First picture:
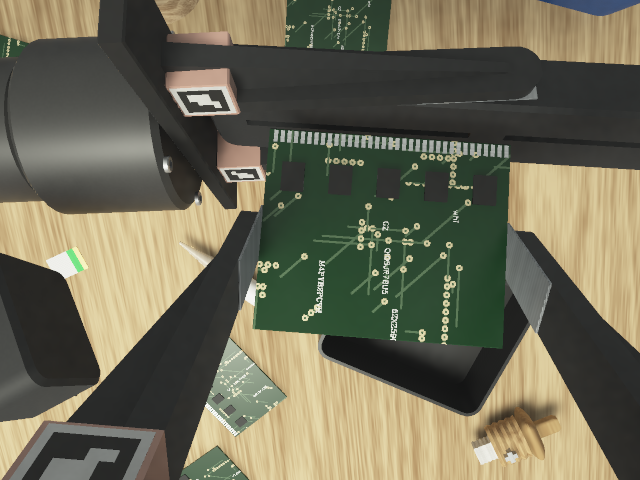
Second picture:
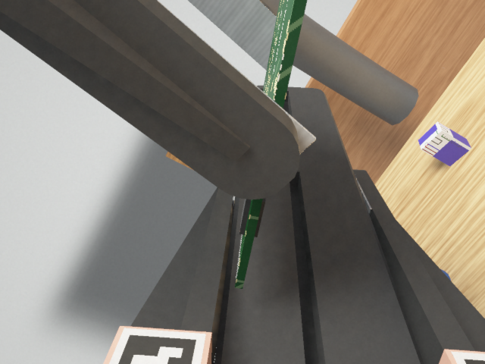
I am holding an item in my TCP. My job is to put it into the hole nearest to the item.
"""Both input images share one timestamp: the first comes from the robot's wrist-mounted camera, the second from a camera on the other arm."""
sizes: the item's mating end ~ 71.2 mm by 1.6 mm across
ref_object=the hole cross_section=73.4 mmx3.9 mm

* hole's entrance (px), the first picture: (357, 129)
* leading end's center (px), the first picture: (389, 137)
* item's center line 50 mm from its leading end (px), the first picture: (378, 306)
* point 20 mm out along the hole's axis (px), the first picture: (353, 186)
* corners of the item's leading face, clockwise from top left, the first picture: (274, 128), (505, 144), (504, 145), (275, 130)
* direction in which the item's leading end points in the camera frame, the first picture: [0.08, -0.99, 0.10]
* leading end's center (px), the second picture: (250, 190)
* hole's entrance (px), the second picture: (301, 241)
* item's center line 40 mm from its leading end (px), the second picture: (279, 42)
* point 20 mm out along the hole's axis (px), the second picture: (311, 177)
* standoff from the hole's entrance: 8.8 mm
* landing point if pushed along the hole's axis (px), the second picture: (248, 216)
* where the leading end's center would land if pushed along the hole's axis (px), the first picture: (390, 109)
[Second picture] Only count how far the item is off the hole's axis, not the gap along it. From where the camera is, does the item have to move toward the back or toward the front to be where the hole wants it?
front
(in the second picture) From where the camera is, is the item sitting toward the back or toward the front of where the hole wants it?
back
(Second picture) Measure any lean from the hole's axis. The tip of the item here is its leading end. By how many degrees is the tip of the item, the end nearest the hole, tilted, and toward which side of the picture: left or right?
7° to the left
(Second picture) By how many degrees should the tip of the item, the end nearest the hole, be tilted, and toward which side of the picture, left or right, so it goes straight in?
7° to the right
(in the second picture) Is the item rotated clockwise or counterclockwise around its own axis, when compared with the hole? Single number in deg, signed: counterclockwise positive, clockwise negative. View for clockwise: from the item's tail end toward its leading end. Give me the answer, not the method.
-1
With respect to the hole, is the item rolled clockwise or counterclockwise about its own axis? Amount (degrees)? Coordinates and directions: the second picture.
clockwise, 1 degree
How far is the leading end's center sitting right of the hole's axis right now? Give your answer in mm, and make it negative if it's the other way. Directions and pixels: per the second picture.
-15.3
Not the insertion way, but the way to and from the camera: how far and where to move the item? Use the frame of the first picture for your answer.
14.2 mm farther from the camera
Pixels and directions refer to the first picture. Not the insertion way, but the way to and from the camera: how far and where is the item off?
14.2 mm too close to the camera
